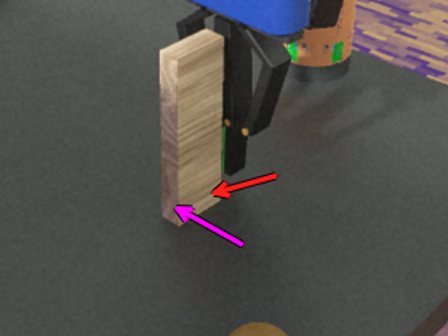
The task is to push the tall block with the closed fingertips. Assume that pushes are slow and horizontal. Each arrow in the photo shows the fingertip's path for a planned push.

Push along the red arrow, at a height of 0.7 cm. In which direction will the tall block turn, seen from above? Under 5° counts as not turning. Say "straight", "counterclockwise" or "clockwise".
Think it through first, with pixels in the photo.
The push goes from (275, 176) to (215, 192).
In the photo, it goes mostly left.
The center of mass is at (191, 130). Projected to the push's height, it's at (191, 199).
The push's line passes through the center of mass.
Pushing left, through the center of mass, slides it with almost no turn.
Answer: straight
